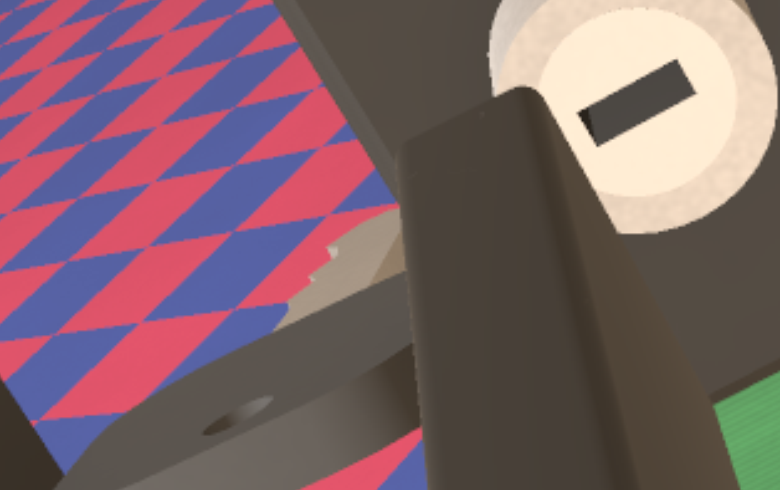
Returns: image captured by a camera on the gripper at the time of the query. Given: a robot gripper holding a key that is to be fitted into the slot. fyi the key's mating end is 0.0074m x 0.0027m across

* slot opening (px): [636, 103]
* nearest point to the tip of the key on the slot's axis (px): [637, 105]
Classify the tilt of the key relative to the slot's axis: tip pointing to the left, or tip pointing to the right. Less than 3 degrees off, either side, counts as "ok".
right
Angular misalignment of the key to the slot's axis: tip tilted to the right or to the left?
right
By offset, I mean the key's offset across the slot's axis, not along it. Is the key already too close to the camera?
No
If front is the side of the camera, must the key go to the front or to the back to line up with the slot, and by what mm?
To the front, 7 mm.
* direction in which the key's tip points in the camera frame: [0.17, -0.14, 0.97]
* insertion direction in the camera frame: [0.03, -0.29, 0.96]
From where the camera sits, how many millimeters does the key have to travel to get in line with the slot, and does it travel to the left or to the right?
18 mm, to the right
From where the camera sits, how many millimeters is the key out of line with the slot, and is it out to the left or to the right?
18 mm, to the left
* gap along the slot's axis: 0.000 m
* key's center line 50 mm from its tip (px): [245, 463]
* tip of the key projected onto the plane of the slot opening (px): [381, 232]
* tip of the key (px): [381, 235]
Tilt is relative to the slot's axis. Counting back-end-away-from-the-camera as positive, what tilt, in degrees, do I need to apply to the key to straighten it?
10 degrees
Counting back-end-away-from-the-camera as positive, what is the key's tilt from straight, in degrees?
-10 degrees
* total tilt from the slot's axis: 12 degrees
